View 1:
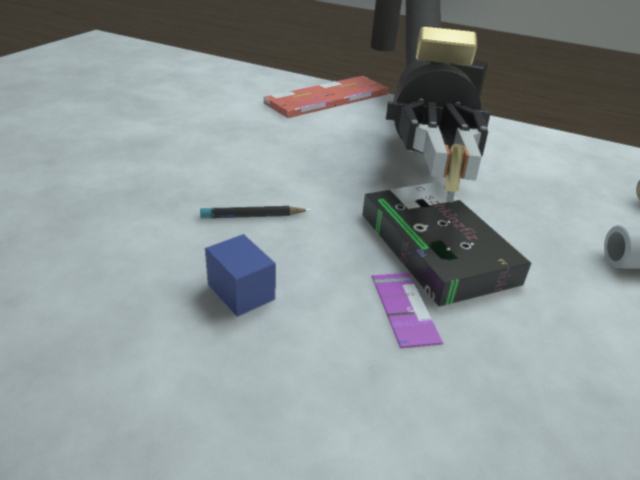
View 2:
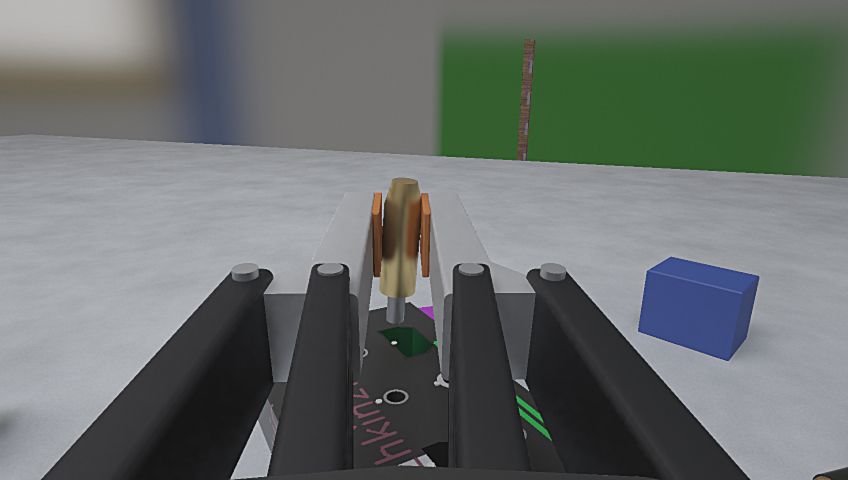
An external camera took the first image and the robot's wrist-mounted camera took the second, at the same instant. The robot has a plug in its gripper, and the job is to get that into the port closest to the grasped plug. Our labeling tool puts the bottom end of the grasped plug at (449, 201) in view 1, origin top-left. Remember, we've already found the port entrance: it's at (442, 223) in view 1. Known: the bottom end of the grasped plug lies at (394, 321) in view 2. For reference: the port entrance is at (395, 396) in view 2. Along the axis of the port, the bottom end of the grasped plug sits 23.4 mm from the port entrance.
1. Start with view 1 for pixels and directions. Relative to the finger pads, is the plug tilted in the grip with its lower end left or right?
right
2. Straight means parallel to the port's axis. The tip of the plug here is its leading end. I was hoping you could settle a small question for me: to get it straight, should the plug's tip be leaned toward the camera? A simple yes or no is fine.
No
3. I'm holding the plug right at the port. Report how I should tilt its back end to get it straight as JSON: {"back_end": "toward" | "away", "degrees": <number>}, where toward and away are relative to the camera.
{"back_end": "toward", "degrees": 3}
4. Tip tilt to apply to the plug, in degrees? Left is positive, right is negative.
+5°
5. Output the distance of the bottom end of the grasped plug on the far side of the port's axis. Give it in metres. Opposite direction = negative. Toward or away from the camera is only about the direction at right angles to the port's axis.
-0.005
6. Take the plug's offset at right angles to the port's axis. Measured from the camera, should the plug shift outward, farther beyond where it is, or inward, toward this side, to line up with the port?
Outward
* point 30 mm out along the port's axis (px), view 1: (450, 190)
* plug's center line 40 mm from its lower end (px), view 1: (456, 152)
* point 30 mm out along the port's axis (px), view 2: (395, 308)
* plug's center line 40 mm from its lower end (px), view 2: (403, 197)
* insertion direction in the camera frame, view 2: [-0.01, 0.96, 0.28]
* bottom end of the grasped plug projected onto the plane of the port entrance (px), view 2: (394, 387)
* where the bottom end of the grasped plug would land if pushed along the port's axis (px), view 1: (443, 226)
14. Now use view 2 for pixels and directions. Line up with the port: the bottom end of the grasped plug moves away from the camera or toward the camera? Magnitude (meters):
toward, 0.005 m
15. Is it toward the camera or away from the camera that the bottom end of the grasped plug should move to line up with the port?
toward
